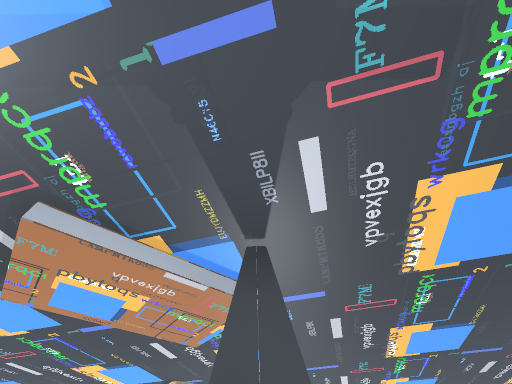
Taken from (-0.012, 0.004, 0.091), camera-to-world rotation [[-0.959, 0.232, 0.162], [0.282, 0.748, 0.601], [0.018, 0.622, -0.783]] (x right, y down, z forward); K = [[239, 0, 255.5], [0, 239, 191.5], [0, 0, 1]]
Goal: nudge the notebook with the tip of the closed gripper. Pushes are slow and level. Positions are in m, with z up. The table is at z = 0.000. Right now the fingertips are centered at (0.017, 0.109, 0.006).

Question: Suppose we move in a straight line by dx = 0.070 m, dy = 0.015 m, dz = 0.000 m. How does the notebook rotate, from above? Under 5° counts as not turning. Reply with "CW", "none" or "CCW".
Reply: none

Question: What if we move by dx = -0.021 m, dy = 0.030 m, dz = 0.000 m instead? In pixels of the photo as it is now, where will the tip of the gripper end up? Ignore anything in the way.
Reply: (302, 271)
